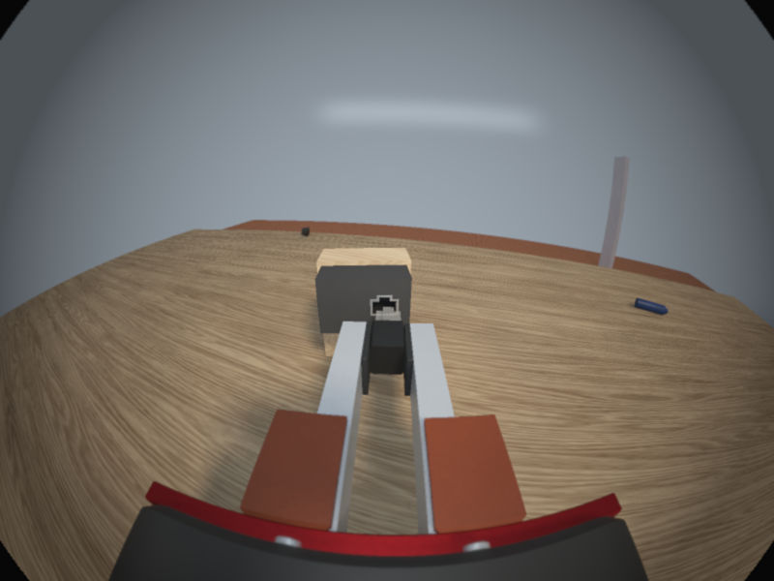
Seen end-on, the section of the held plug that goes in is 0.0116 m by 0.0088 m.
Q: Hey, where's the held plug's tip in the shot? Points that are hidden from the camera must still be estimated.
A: (388, 316)
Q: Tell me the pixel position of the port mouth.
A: (384, 307)
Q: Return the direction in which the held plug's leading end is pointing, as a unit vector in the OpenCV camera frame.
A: [0.02, -0.41, 0.91]
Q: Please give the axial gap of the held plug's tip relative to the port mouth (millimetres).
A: 6.6
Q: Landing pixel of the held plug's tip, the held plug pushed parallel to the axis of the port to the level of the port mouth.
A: (387, 310)
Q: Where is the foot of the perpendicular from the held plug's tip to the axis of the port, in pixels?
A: (385, 313)
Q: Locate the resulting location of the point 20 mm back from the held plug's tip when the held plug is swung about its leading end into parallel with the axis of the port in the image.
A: (391, 339)
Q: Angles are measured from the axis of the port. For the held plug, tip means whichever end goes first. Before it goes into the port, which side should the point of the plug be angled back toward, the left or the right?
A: It should be angled back toward the left.
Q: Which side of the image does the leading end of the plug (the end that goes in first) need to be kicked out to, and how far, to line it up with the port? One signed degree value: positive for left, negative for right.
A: 4°
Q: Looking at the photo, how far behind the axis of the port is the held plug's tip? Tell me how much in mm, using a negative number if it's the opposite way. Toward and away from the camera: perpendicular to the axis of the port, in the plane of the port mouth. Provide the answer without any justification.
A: +2.0
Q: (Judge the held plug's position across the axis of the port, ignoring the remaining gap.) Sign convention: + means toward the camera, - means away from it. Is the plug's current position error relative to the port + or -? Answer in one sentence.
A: The error is -.
